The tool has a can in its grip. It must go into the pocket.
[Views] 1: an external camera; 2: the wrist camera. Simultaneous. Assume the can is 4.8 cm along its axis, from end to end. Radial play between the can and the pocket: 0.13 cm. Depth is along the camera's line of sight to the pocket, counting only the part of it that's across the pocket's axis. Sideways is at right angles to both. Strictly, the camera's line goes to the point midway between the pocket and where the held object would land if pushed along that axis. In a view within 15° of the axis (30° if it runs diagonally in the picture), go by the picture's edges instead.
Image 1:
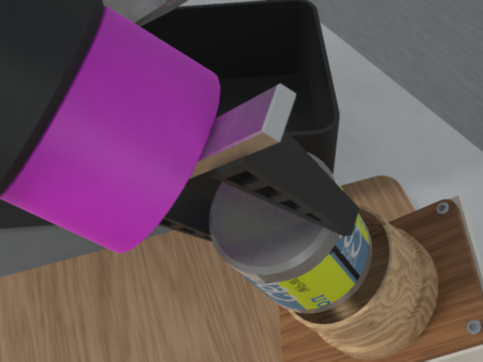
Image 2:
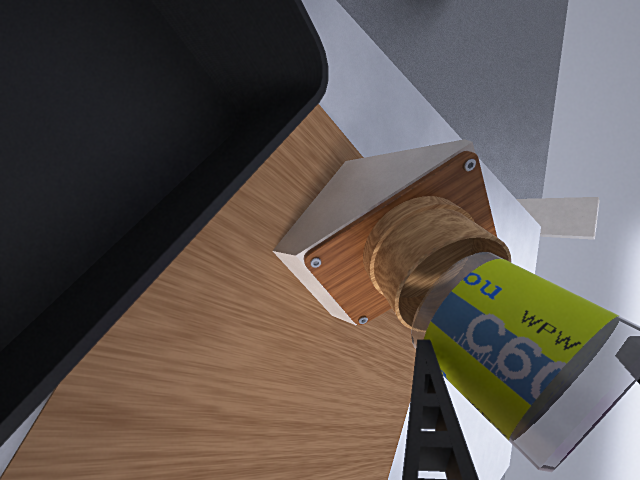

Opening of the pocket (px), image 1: (333, 263)
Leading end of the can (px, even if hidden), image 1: (314, 256)
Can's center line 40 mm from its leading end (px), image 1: (277, 215)
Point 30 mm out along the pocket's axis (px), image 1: (288, 232)
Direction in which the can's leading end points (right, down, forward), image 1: [0.41, 0.45, 0.79]
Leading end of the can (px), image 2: (452, 302)
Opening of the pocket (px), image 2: (454, 288)
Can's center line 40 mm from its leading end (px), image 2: (569, 385)
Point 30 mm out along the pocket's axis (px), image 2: (510, 348)
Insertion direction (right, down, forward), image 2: [-0.21, -0.50, 0.84]
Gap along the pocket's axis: 6.4 mm
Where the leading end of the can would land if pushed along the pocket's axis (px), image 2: (443, 291)
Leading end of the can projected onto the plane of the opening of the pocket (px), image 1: (323, 262)
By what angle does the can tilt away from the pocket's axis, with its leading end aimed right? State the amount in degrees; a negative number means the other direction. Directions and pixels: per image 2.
-13
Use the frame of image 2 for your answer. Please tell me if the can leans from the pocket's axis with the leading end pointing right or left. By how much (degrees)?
Left, 13°
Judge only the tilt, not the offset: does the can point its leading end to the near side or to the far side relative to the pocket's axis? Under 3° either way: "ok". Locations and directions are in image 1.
Far side
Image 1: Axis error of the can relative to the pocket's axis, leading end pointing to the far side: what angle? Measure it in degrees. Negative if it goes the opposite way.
+16
